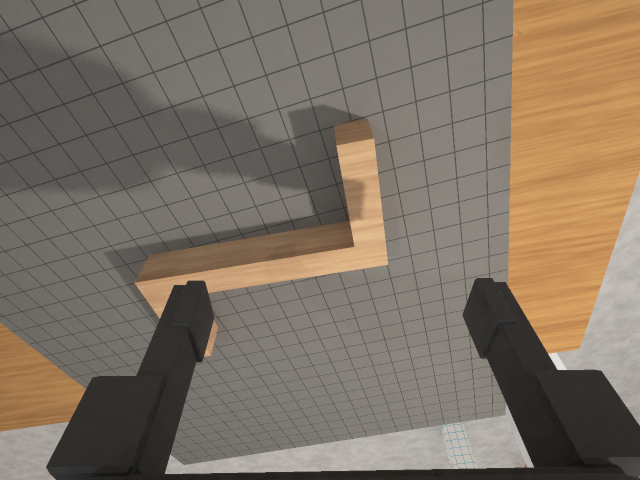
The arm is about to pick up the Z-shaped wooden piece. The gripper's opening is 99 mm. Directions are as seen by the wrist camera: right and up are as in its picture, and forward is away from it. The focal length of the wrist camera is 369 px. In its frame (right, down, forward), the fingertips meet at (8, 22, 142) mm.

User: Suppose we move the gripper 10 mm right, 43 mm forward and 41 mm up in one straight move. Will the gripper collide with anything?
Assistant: No

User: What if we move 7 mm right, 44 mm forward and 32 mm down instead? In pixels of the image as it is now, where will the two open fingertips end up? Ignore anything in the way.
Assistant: (250, 349) and (447, 346)

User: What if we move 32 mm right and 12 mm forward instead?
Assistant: (296, 294) and (531, 292)

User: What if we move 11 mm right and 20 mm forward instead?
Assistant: (250, 292) and (476, 290)

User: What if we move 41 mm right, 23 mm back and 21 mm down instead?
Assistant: (317, 376) and (621, 372)

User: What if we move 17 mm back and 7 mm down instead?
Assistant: (195, 327) and (488, 324)

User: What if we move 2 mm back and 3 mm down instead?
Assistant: (208, 308) and (470, 305)
